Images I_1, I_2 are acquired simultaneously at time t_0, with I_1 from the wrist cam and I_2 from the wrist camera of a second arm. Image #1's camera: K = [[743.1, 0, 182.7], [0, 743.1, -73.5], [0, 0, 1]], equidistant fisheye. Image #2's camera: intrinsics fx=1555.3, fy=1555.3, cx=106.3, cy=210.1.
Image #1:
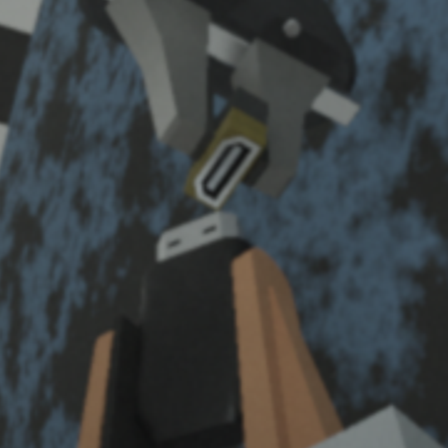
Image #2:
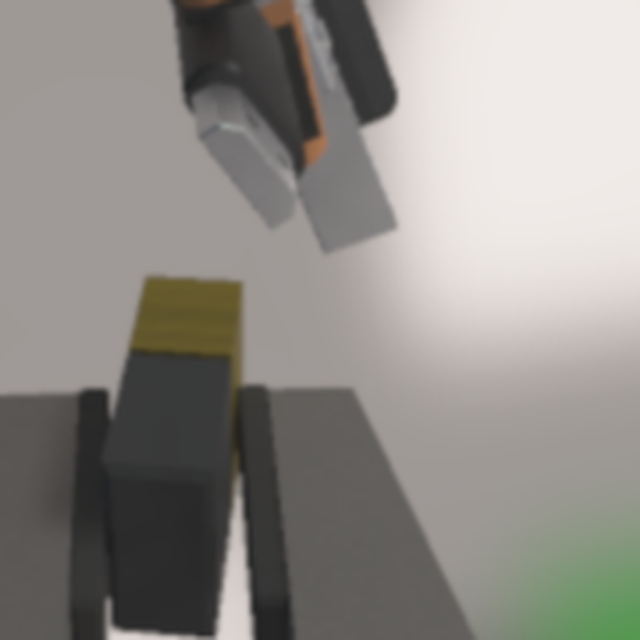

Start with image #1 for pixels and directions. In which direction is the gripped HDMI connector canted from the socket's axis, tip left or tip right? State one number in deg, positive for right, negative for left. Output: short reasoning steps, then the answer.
Tip at [197, 230]
30 mm back along its center line: [201, 362]
If it were straight, that would be at [168, 345]
The difference has a component of 36.4 px right
At about 7.74 px/mm, that's 36.4 / 7.74 = 4.7 mm
Its tail end leans asin(4.7 / 30) = 9° that way, so its tip points left
Final answer: -9
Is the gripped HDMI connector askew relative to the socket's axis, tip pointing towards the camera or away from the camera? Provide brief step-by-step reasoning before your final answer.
If it were straight, the gripped HDMI connector would be seen about 32° from end-on
It's seen about 37° from end-on
Its tail end leans 37 - 32 = 5° away from the camera, so its tip points towards the camera
Final answer: towards
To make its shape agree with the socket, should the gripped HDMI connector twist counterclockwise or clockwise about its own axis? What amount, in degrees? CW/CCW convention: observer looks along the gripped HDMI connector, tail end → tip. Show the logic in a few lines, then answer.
Across its tip, its midline runs from [159, 245] to [236, 215]
Matched to the socket, that would run from [176, 259] to [220, 200]
So it's rolled about 33° clockwise
Final answer: 33° counterclockwise
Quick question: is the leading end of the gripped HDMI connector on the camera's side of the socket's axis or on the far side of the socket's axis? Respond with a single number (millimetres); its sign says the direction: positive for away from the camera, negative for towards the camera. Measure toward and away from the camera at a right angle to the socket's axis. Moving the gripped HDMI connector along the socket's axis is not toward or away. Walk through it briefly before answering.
Image #1: tip at [197, 230], socket at [223, 169]
Image #2: tip at [253, 174], socket at [195, 360]
Let g be the gap along the axis, d the offset away from image #1's camera, and s the offset to the right in image #1
s ≈ -2.1 mm
In image #1 it looks 10.8 mm out along the axis: 0.45 g + 0.89 d + 0.01 s = 10.8
In image #2 it looks 19.7 mm out along the axis: 0.63 g - 0.76 d + 0.16 s = 19.7
Solving: g = 28.9 mm, d = -2.4 mm
Final answer: -2.4
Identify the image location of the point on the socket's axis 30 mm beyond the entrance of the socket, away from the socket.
[206, 249]
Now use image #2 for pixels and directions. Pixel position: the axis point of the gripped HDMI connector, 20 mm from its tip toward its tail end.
[237, 82]
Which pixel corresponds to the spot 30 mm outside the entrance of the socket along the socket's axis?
[227, 179]
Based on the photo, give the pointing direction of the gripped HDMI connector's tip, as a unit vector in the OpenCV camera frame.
[0.01, 0.54, -0.84]
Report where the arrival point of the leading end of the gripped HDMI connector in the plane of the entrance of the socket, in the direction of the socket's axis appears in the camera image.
[227, 348]
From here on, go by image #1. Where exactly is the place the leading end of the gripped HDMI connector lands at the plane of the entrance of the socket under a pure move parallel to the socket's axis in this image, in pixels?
[215, 157]
